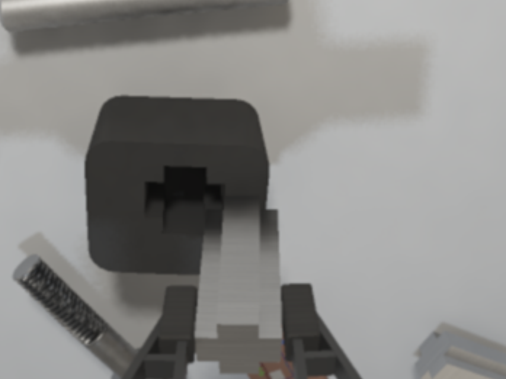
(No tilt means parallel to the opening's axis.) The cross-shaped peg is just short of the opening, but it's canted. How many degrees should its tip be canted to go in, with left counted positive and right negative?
+5.1°
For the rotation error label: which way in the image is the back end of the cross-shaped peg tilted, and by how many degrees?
Left, 5.1°
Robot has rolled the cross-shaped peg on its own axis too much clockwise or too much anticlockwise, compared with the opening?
anticlockwise
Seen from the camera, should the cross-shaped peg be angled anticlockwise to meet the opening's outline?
No
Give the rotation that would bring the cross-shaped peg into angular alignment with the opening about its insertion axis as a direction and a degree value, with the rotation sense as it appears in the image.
clockwise 4.9 deg
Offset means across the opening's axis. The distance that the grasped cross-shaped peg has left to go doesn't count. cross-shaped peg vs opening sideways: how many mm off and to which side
15.1 mm, right
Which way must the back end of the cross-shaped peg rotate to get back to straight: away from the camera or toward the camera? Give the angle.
Toward the camera, 9.5°
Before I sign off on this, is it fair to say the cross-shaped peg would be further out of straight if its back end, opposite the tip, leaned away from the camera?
Yes
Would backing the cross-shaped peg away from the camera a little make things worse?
Yes
